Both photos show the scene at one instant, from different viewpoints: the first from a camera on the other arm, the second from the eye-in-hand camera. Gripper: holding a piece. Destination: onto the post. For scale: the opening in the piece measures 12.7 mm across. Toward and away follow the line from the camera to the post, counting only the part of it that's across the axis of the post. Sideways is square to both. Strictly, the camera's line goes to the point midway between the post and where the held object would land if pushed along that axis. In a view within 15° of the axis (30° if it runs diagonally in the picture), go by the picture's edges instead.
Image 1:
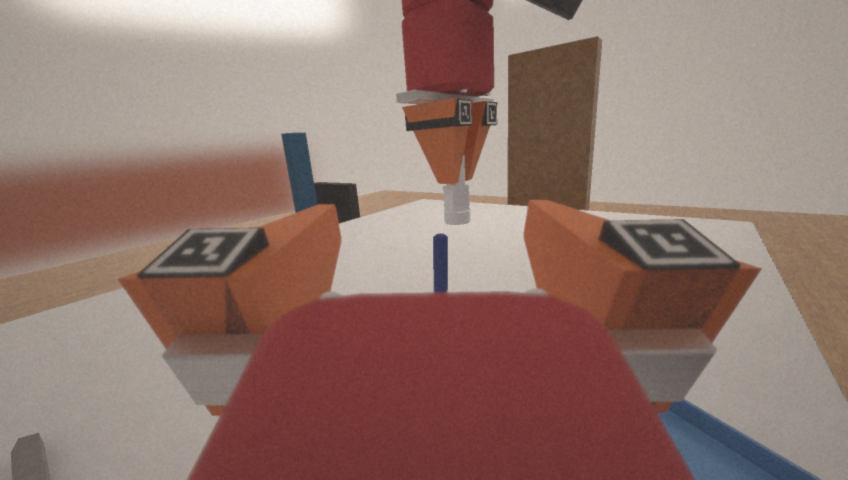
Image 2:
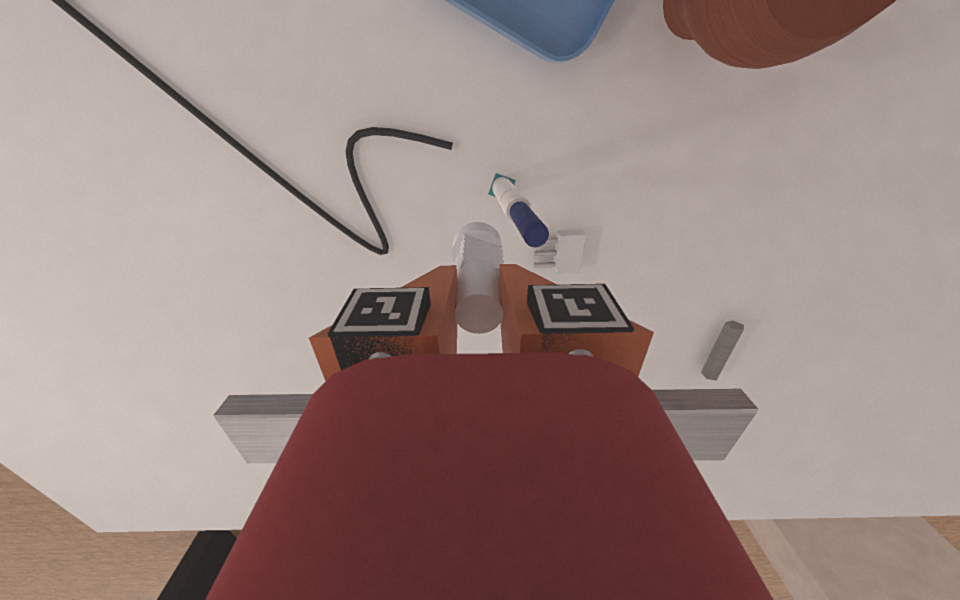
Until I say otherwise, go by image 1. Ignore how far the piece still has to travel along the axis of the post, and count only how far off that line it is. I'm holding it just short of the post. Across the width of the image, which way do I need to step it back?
To the left.

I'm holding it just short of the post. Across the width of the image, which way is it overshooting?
To the right.

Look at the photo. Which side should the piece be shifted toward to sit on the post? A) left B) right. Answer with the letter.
A

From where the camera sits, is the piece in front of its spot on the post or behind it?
behind

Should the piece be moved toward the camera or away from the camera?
toward the camera

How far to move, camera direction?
23.9 mm toward the camera.

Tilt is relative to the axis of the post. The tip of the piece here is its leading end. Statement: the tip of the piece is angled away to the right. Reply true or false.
true

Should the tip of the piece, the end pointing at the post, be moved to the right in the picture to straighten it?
No

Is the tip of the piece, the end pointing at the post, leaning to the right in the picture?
Yes

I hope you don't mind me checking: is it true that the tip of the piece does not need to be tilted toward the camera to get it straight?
Yes

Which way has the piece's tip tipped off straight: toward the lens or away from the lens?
Toward the lens, by 5°.

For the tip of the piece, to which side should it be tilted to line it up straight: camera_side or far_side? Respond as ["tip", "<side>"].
["tip", "far_side"]
